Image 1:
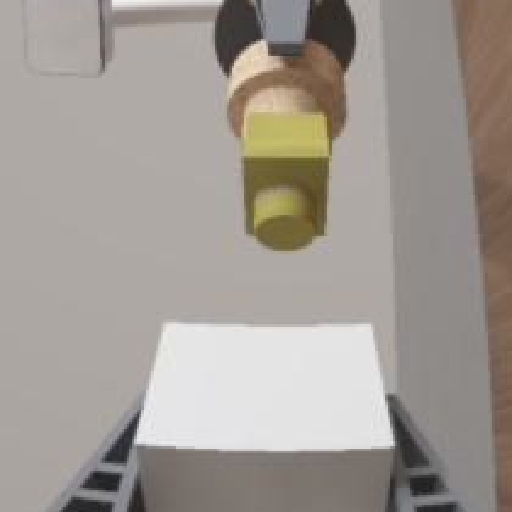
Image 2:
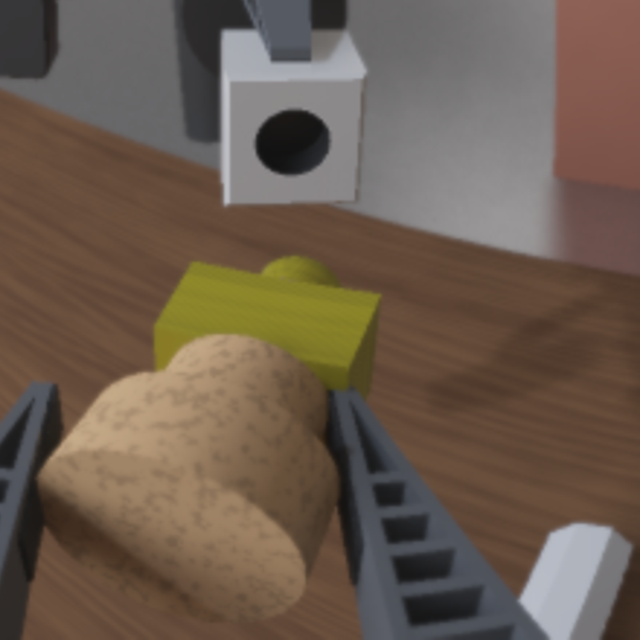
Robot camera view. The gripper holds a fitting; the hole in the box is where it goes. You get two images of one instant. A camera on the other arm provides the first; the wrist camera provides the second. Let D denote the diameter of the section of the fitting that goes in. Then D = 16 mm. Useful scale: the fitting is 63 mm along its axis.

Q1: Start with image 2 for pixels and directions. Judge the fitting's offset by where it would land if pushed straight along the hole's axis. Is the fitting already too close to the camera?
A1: No
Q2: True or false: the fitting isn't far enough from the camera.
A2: False
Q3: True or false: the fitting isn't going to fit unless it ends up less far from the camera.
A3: True
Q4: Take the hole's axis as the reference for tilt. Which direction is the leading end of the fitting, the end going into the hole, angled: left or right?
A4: right
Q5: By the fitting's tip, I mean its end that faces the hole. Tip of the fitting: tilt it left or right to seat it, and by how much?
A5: Left by 21°
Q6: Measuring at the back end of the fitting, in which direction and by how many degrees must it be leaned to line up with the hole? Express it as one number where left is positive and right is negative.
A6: -21°
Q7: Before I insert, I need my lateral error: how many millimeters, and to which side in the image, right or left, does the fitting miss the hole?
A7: 4 mm, left
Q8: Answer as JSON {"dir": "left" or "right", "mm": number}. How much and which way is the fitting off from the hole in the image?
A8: {"dir": "left", "mm": 4}
